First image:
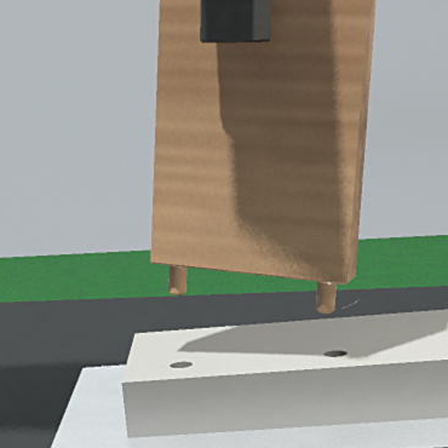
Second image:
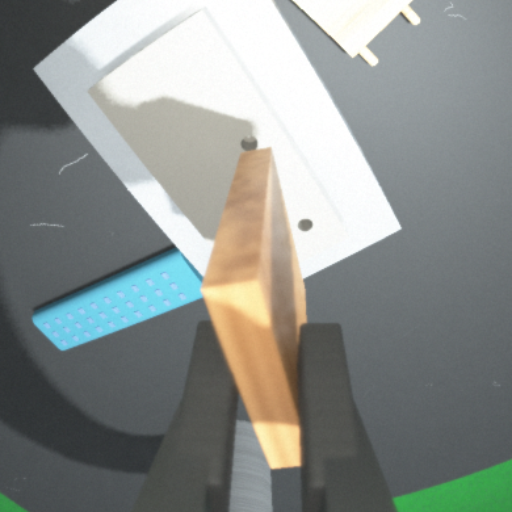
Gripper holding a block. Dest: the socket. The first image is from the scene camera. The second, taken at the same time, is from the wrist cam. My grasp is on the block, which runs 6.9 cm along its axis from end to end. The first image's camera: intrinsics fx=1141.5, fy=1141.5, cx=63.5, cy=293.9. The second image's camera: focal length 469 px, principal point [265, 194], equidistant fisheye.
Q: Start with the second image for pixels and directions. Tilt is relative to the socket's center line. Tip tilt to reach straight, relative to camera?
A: 7° toward the camera.
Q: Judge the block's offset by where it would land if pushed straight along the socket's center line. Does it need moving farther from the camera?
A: No.
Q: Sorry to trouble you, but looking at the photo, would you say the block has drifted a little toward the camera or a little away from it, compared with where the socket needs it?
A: away
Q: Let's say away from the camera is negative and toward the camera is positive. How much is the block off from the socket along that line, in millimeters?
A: -2 mm
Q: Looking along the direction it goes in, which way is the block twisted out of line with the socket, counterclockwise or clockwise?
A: It's twisted 18° clockwise out of line.
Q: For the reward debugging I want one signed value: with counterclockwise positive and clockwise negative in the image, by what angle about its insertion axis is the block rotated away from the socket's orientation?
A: -18°
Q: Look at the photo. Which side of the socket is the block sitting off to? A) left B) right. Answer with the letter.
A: A
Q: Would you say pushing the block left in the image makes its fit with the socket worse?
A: Yes
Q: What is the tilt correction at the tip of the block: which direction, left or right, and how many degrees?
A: Left, 3°
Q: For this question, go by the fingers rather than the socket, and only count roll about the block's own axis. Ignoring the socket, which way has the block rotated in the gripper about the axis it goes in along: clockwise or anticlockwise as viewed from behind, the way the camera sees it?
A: anticlockwise
